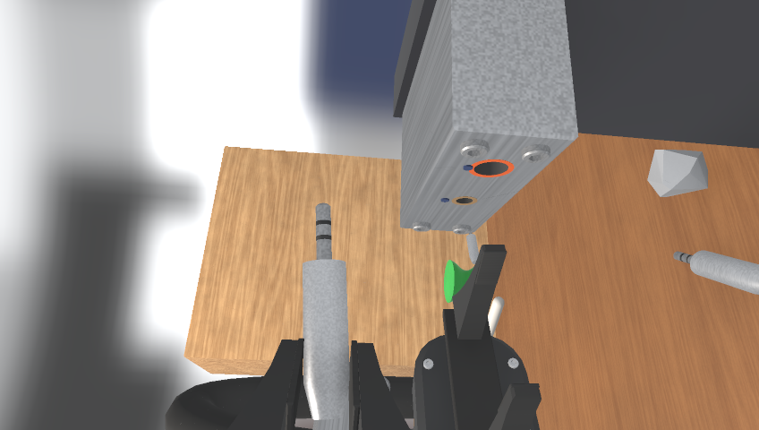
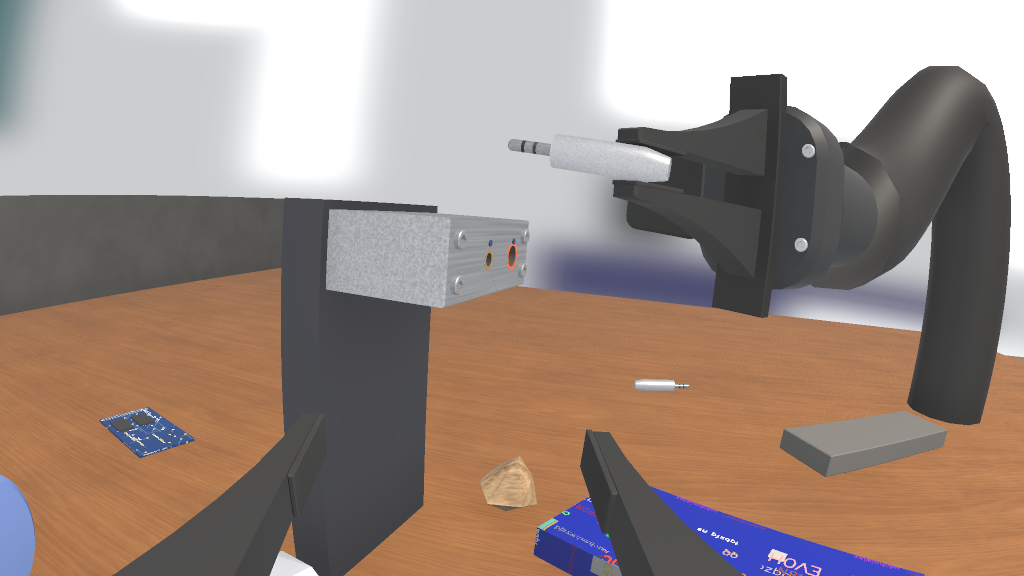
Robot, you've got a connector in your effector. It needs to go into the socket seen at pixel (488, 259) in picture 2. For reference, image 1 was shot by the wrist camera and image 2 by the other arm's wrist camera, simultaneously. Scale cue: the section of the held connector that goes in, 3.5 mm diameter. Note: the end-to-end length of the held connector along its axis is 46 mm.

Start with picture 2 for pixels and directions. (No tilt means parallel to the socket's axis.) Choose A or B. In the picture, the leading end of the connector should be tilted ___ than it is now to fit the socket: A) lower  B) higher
A
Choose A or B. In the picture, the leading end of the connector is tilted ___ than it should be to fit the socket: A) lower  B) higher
B
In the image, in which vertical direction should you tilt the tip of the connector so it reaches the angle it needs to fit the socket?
Down
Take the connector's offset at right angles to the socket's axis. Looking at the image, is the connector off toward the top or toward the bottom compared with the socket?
It's off toward the top of the image.
